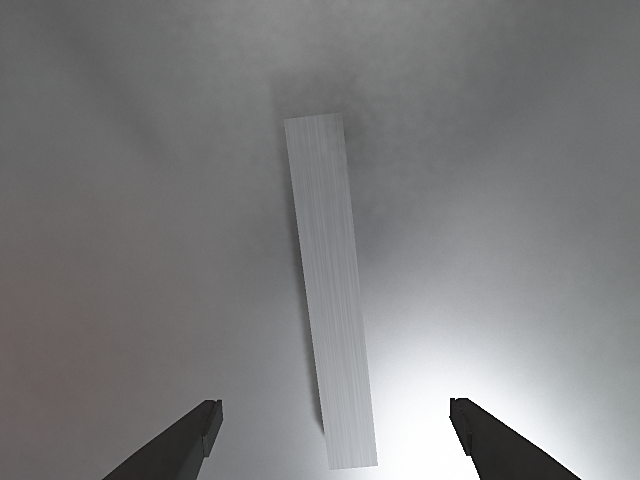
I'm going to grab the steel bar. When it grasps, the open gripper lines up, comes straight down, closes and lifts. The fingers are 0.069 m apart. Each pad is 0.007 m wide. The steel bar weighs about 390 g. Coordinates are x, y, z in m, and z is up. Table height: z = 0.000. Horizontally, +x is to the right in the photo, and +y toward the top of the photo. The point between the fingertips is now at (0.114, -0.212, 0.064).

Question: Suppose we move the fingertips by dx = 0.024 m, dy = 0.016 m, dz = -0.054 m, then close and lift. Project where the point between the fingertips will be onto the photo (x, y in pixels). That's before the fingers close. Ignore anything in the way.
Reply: (392, 298)

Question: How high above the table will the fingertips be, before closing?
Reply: 0.009 m

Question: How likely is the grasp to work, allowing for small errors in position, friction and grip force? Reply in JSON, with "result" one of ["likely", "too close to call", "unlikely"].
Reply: {"result": "too close to call"}
